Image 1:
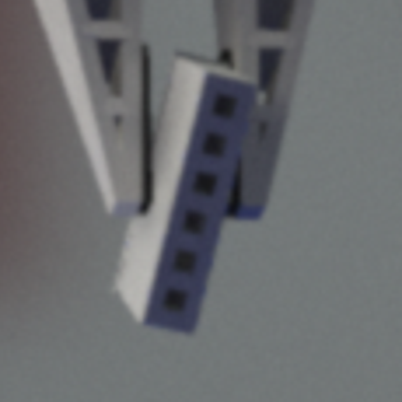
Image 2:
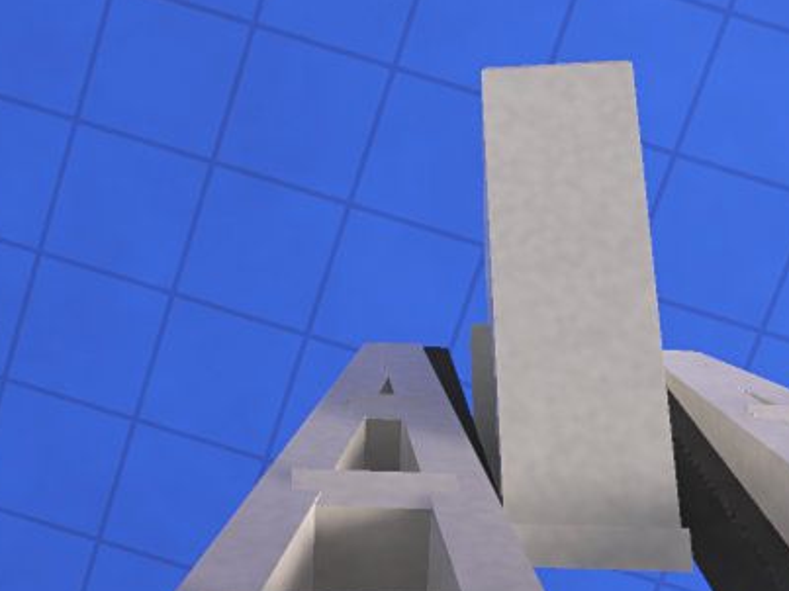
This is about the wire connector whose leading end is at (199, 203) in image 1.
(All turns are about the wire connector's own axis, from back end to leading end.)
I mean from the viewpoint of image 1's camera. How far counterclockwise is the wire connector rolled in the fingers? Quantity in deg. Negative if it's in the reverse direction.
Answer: -10
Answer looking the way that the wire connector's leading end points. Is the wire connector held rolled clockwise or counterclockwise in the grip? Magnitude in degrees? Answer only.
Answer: counterclockwise, 10 deg
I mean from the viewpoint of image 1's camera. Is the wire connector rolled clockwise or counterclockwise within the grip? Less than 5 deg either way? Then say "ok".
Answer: clockwise
